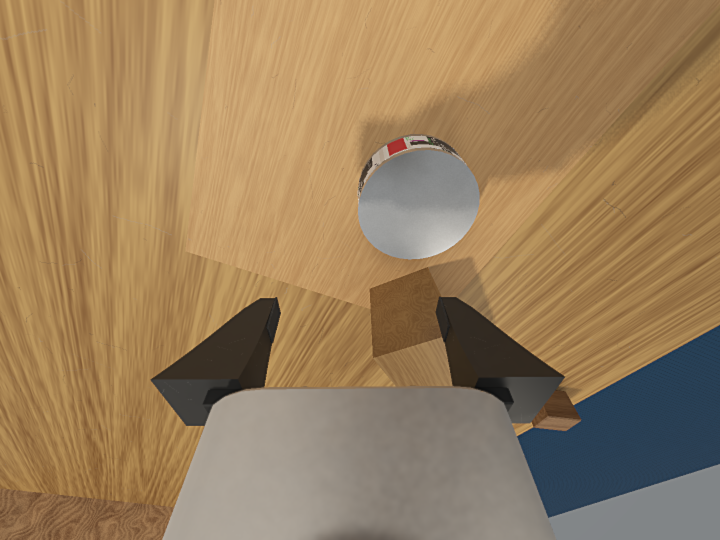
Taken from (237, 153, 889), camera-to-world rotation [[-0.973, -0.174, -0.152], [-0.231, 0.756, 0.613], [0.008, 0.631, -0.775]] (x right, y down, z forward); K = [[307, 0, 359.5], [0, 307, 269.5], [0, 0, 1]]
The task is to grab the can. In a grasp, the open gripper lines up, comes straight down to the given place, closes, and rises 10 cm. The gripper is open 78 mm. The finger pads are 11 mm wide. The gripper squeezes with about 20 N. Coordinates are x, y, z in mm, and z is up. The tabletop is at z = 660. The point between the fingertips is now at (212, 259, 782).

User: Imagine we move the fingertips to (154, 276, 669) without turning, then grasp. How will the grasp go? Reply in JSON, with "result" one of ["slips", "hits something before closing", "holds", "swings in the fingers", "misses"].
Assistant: {"result": "hits something before closing"}
